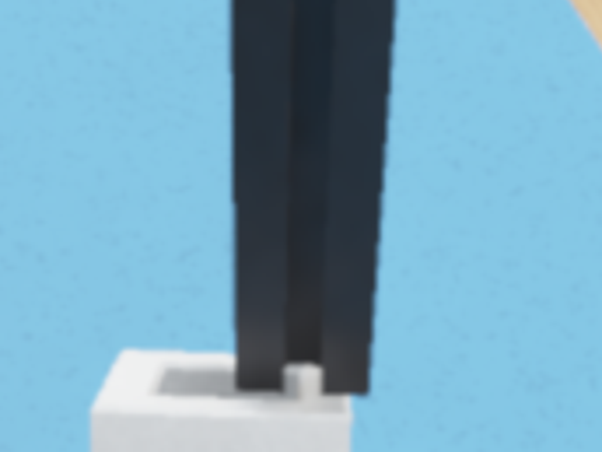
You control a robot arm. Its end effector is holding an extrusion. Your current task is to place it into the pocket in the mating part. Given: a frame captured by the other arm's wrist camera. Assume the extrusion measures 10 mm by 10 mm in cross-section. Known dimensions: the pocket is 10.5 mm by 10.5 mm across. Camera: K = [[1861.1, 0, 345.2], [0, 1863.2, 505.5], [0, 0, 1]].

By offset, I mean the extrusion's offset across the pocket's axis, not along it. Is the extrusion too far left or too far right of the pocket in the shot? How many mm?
Right, 6 mm

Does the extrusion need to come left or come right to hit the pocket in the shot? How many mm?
Left, 6 mm

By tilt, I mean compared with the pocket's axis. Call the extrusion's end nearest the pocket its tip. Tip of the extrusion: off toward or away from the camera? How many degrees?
Away, 33.8°

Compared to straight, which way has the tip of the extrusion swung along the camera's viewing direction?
Away from the camera
